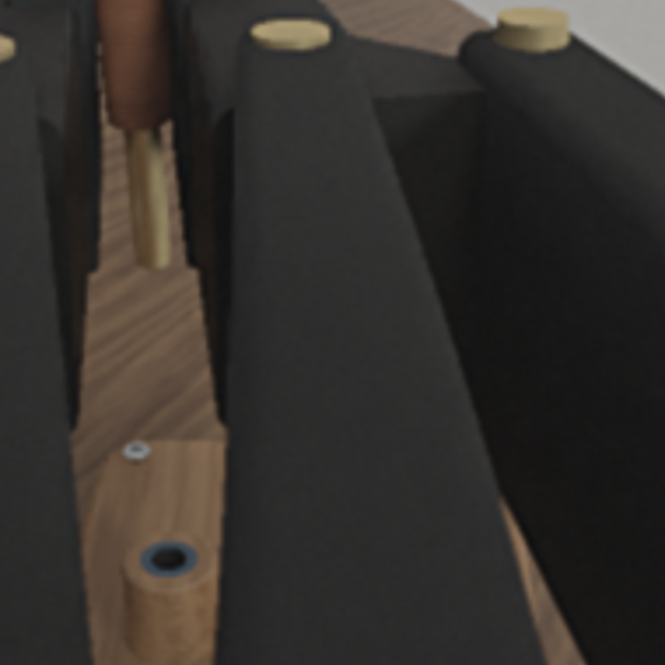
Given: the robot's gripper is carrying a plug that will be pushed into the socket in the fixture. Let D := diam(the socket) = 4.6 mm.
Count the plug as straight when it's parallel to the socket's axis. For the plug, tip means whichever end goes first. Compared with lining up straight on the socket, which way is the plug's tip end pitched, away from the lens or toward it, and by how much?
Away from the lens, 5°

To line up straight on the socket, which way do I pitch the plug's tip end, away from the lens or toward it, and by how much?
Toward the lens, 5°

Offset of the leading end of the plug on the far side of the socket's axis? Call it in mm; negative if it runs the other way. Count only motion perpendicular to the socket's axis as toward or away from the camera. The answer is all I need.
-0.6

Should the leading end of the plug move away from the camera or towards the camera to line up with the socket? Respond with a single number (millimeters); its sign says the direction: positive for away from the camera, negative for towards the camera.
0.6

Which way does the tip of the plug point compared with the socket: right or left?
Right

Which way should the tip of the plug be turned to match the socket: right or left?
Left

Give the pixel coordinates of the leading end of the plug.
(153, 263)

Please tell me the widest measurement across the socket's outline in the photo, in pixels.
37 px

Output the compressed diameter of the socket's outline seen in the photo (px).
23 px

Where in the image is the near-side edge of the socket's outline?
(169, 571)

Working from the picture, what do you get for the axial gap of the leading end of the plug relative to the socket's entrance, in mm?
43.1 mm

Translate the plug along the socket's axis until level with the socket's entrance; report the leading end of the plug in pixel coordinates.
(165, 562)

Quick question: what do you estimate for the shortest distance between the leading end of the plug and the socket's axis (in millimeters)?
0.7 mm
